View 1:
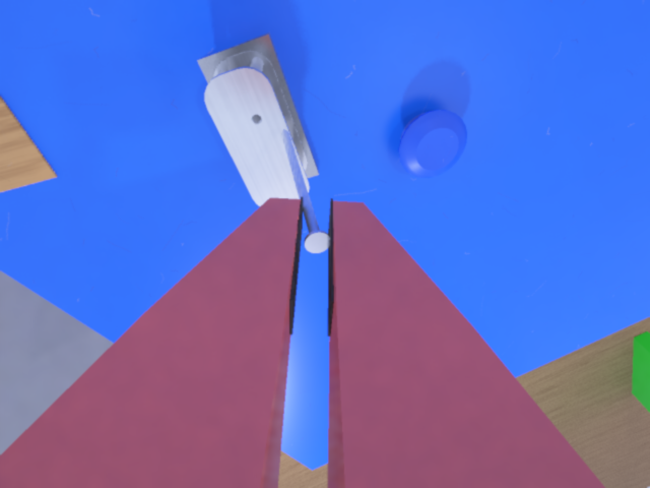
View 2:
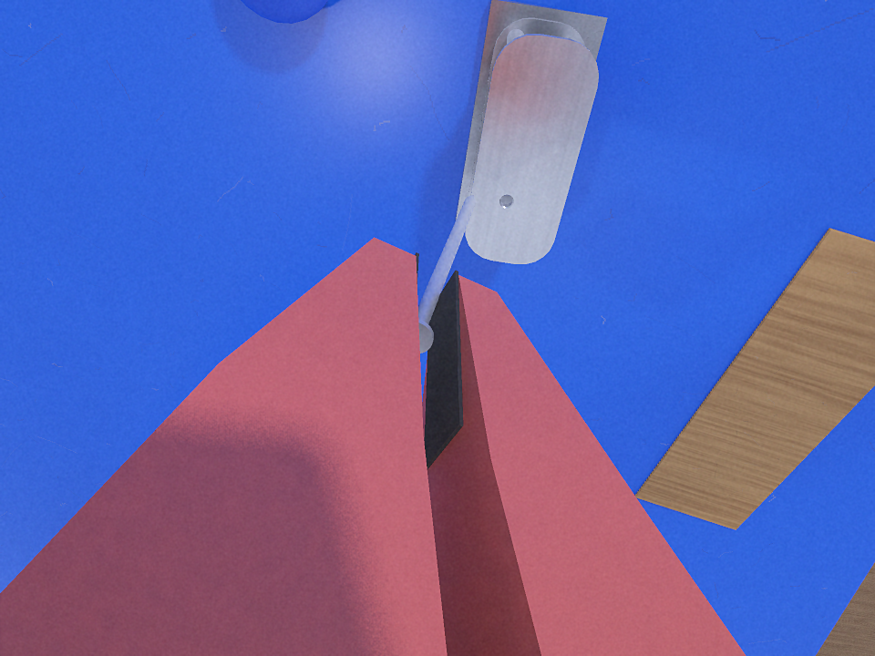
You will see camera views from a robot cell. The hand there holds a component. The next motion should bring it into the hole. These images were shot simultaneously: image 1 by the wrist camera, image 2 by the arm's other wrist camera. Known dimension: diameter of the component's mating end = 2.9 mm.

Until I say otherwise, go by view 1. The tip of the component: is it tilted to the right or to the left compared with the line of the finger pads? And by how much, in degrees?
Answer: Left, 12°
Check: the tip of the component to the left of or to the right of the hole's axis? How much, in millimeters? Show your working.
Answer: Tip at (284, 129), hole at (256, 119)
Gap along the axis ≈ 8.7 mm
Pushed straight in, it lands at (284, 120)
Its miss has a component of 27.4 px to the right
Scale that way ≈ 2.58 px/mm
Offset = 27.4 / 2.58 = 10.6 mm
Answer: Right, 10.6 mm
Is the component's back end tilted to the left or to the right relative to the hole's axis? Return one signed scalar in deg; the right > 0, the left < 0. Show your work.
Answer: Tip at (284, 129)
50 mm back along its center line: (305, 200)
If it were straight, that would be at (282, 201)
The difference has a component of 22.1 px to the right
At about 3.58 px/mm, that's 22.1 / 3.58 = 6.2 mm
Its back end leans asin(6.2 / 50) = 7° that way, so its tip points to the left
Answer: 7
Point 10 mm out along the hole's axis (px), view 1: (255, 129)
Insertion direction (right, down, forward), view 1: [-0.08, -0.63, 0.78]
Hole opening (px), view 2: (506, 201)
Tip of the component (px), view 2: (472, 195)
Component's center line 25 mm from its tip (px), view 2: (457, 233)
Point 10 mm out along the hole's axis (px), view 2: (507, 217)
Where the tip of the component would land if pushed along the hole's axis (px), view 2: (474, 183)
